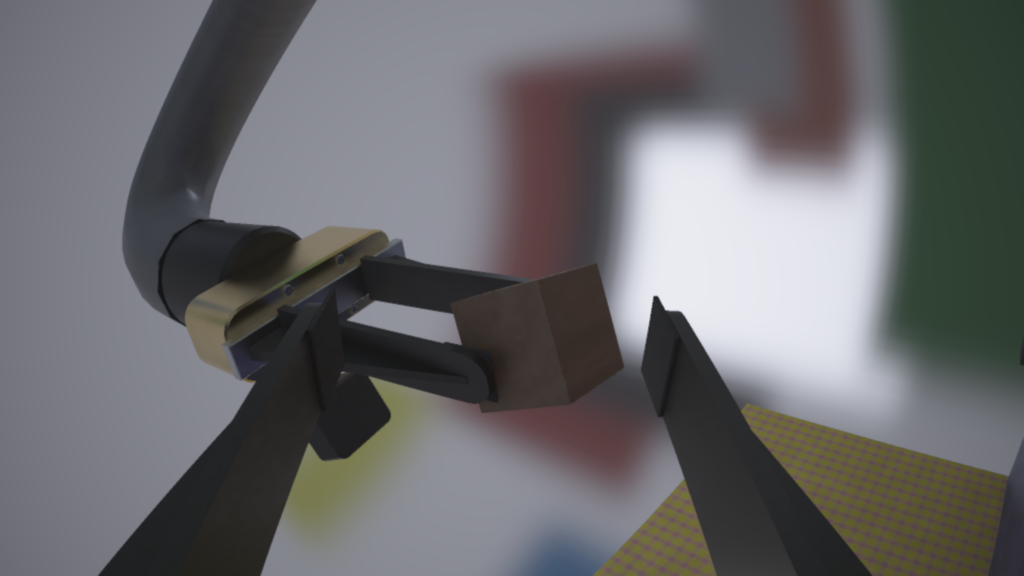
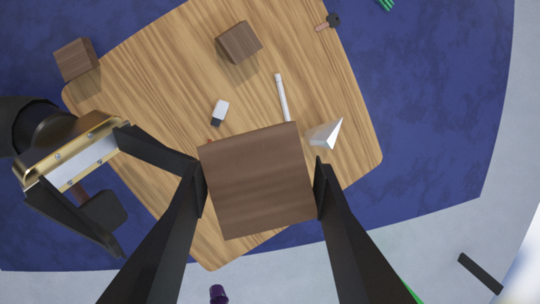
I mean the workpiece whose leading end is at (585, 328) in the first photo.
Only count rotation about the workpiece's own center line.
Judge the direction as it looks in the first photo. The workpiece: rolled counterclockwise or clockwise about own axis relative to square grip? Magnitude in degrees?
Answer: 16° clockwise
